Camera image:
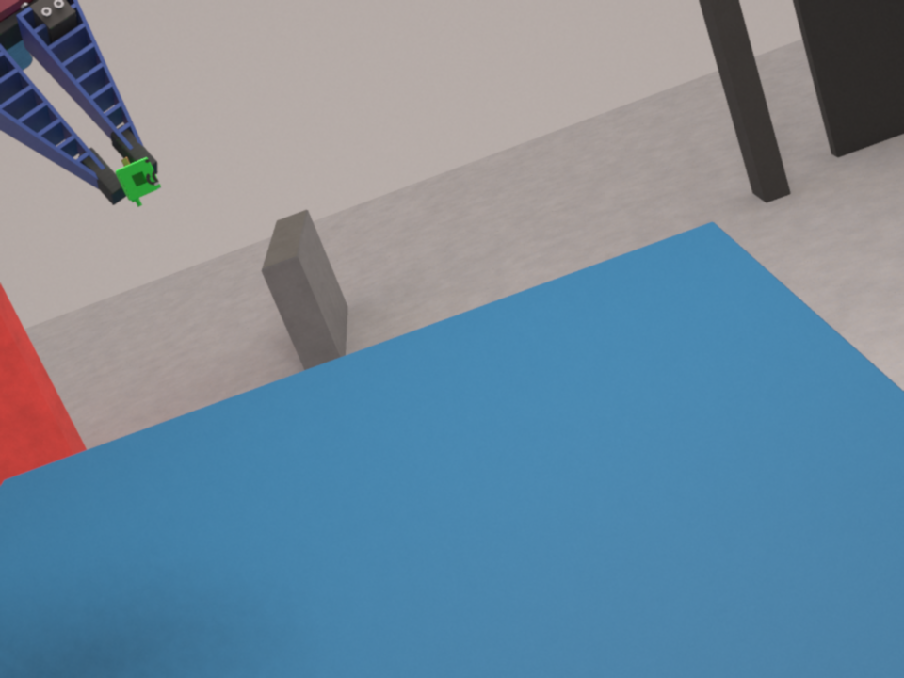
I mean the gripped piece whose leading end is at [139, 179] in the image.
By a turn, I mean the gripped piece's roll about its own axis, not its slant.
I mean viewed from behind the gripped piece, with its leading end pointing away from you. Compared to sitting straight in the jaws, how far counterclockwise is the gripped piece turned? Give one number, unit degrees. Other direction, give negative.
12
